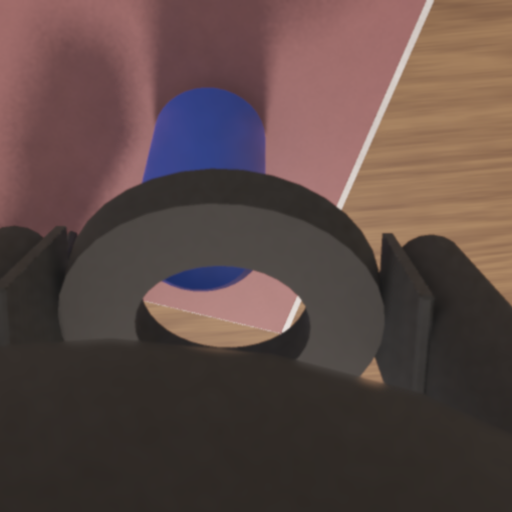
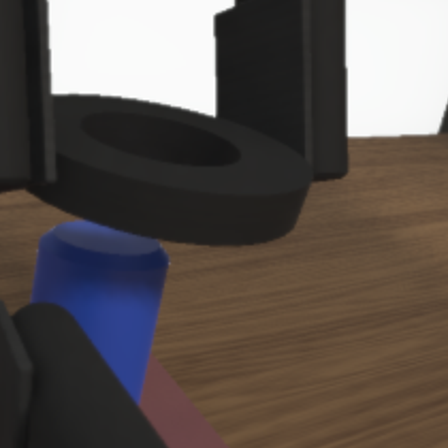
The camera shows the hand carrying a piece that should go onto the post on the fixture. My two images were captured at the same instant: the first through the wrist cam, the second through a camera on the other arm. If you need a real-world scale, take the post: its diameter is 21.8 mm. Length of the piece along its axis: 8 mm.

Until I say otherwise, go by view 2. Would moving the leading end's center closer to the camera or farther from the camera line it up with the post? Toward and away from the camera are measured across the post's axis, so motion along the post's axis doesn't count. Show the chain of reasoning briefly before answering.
View 2: leading end at [146, 184], post at [106, 237]
View 1: leading end at [225, 291], post at [197, 246]
Let g be the gap along the axis, d the offset away from view 2's camera, and s the offset to the right in view 2
s ≈ 4.9 mm
In view 2 it looks 9.4 mm out along the axis: 0.96 g + 0.28 d = 9.4
In view 1 it looks 6.4 mm out along the axis: 0.58 g - 0.7 d + 0.42 s = 6.4
Solving: g = 9.3 mm, d = 1.5 mm
Answer: Closer

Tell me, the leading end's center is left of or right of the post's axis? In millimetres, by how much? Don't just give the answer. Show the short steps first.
Leading end at [146, 184], post at [106, 237]
Gap along the axis ≈ 9.3 mm
Pushed straight on, it lands at [136, 239]
Its miss has a component of 30.0 px right
Scale that way ≈ 6.1 px/mm
Offset = 30.0 / 6.1 = 4.9 mm
Answer: Right, 4.9 mm

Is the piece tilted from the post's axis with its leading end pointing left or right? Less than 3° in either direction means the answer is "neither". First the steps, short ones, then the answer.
Leading end at [146, 184]
10 mm back along its center line: [163, 123]
If it were straight, that would be at [158, 121]
The difference has a component of 4.6 px right
At about 6.5 px/mm, that's 4.6 / 6.5 = 0.7 mm
Its back end leans asin(0.7 / 10) = 4° that way, so its leading end points left
Answer: Left

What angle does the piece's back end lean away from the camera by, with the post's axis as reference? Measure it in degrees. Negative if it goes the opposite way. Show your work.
Leading end at [146, 184]
10 mm back along its center line: [163, 123]
If it were straight, that would be at [158, 121]
The difference has a component of 0.9 px closer to the camera
At about 0.99 px/mm, that's 0.9 / 0.99 = 0.9 mm
Its back end leans asin(0.9 / 10) = 5° that way, so its leading end points farther from the camera
Answer: -5
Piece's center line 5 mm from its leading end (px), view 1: [224, 315]
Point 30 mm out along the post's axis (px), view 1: [182, 377]
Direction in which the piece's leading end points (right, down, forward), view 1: [-0.02, -0.69, 0.72]
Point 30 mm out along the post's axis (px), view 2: [139, 48]
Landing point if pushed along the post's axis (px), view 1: [227, 256]

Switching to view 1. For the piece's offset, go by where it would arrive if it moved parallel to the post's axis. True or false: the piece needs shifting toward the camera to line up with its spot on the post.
True

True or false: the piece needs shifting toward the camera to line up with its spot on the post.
True

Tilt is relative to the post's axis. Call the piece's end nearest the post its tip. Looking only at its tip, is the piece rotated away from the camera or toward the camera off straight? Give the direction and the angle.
Toward the camera, 7°

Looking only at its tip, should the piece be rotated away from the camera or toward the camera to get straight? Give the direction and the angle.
Away from the camera, 7°
